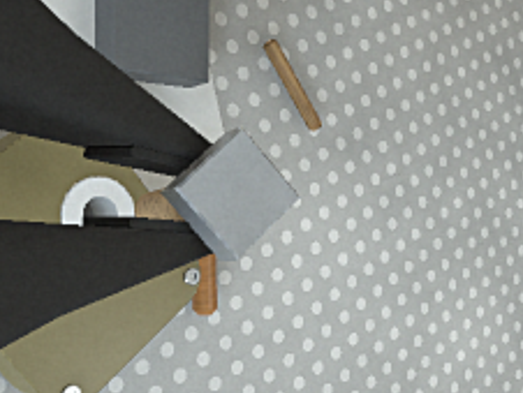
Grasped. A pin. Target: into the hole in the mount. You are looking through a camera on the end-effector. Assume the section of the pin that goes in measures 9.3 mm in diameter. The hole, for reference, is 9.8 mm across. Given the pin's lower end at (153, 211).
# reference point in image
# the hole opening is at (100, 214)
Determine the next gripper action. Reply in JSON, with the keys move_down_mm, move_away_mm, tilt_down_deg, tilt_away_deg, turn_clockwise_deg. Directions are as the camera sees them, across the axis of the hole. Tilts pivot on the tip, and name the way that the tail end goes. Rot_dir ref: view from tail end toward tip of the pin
{"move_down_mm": -0.1, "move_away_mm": -0.2, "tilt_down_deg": 2, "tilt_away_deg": 11, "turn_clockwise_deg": 0}
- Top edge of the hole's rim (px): (99, 196)
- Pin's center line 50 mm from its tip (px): (231, 194)
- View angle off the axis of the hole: 24°
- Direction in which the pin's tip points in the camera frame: [-0.47, 0.06, 0.88]
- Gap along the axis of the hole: 30.2 mm
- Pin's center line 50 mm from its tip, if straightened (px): (278, 203)
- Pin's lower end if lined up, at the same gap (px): (153, 210)
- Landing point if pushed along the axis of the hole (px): (101, 214)
